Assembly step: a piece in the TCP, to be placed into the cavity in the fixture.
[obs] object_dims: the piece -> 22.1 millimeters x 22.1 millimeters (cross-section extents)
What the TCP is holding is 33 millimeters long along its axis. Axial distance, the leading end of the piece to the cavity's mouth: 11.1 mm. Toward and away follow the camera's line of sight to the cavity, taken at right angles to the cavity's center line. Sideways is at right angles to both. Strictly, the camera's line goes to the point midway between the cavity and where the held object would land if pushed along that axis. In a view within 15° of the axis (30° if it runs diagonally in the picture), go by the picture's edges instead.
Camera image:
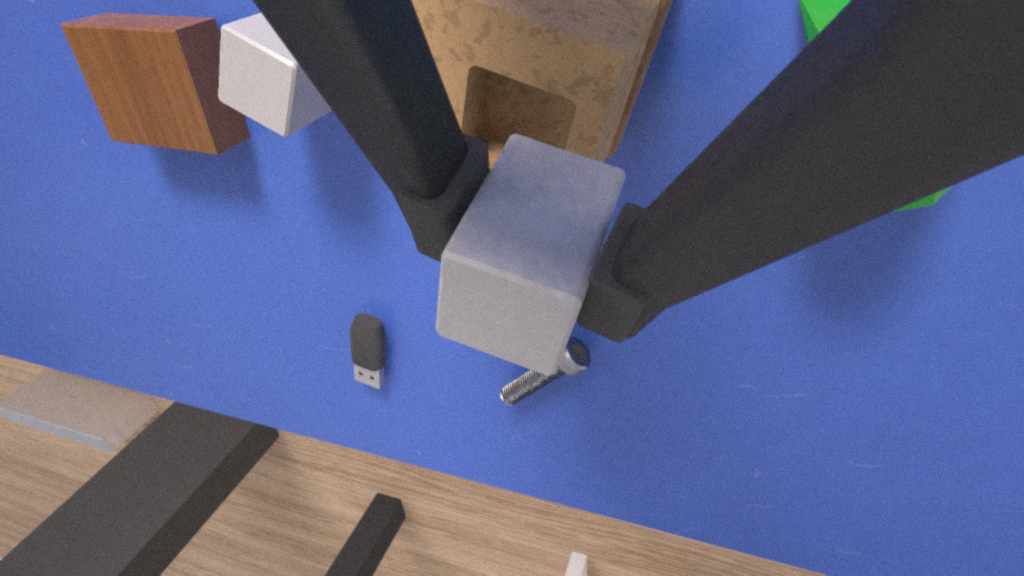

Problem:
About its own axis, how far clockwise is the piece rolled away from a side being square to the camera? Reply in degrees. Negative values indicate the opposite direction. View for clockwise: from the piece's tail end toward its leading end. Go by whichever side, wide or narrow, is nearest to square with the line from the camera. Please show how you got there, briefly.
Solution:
Across its leading end, its midline runs from (507, 177) to (608, 211)
Square to the camera, that would run from (508, 172) to (606, 216)
So it's rolled about 7° counterclockwise
Answer: -7

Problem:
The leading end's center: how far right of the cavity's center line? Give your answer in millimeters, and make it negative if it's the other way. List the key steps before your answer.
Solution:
Leading end at (557, 194), cavity at (513, 133)
Gap along the axis ≈ 11.1 mm
Pushed straight in, it lands at (574, 165)
Its miss has a component of 68.9 px right
Scale that way ≈ 4.89 px/mm
Offset = 68.9 / 4.89 = 14.1 mm
Answer: 14.1

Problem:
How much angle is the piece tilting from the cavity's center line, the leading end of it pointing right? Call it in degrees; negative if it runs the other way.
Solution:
-5

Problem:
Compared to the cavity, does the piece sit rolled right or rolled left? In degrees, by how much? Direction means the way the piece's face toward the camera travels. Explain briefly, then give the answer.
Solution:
Across its leading end, its midline runs from (507, 177) to (608, 211)
Matched to the cavity, that would run from (507, 177) to (608, 211)
So it's rolled about 0°
Answer: 0°

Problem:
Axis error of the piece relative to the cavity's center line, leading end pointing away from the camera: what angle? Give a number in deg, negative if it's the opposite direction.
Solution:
-3

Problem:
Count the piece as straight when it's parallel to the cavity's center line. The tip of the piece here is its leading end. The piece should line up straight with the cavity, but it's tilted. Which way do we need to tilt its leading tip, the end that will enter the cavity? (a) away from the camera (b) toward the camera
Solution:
a
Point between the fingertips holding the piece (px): (532, 262)
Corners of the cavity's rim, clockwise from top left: (469, 62), (578, 102), (552, 196), (457, 158)
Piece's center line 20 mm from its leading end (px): (525, 265)
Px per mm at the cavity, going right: 4.9
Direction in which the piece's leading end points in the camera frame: [0.32, -0.71, 0.62]
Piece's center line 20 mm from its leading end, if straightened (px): (519, 256)
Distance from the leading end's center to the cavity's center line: 14.3 mm
